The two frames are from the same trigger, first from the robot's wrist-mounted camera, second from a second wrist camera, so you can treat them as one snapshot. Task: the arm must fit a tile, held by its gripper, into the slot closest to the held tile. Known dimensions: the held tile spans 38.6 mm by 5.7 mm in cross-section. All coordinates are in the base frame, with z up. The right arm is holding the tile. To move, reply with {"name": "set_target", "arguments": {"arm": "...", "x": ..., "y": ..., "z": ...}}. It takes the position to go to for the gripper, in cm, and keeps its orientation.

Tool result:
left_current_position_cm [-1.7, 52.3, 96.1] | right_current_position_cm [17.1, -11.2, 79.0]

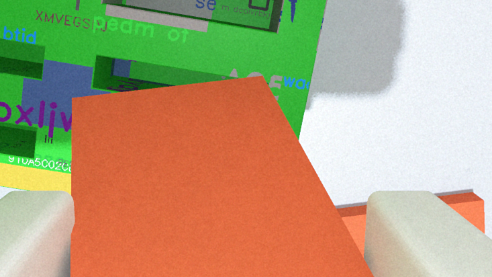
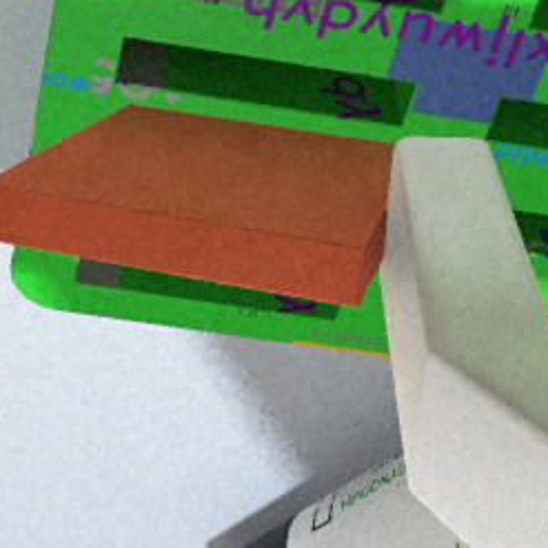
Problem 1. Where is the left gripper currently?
[-1.7, 52.3, 96.1]
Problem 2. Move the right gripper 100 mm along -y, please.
{"name": "set_target", "arguments": {"arm": "right", "x": 17.1, "y": -21.2, "z": 79.0}}
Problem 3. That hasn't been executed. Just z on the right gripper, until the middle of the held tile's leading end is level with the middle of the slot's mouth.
{"name": "set_target", "arguments": {"arm": "right", "x": 17.1, "y": -11.2, "z": 77.7}}
